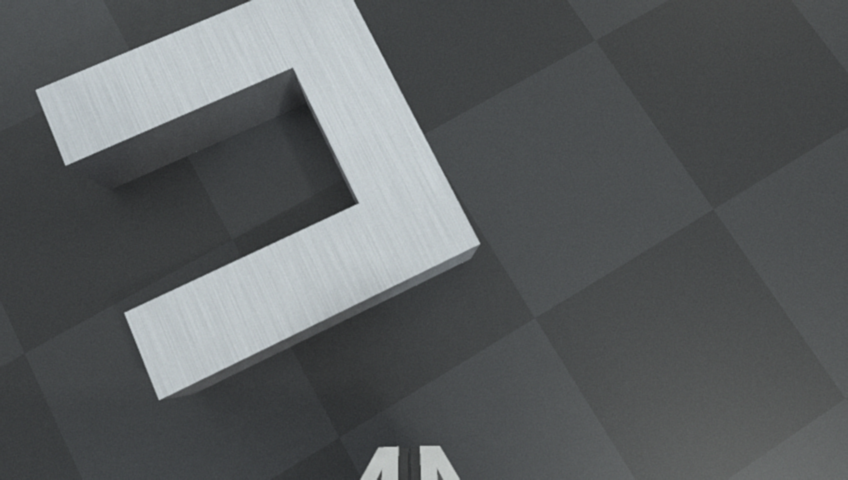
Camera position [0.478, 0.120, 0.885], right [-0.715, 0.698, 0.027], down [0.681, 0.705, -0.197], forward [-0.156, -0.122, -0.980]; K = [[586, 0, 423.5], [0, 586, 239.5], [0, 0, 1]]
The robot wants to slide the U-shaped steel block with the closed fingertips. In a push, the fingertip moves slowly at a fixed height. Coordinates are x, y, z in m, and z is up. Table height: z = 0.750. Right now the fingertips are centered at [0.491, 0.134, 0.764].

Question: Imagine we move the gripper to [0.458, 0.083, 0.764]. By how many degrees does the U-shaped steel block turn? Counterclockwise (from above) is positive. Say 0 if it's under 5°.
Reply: 14

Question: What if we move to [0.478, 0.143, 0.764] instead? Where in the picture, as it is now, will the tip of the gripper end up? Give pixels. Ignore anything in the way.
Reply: [490, 443]
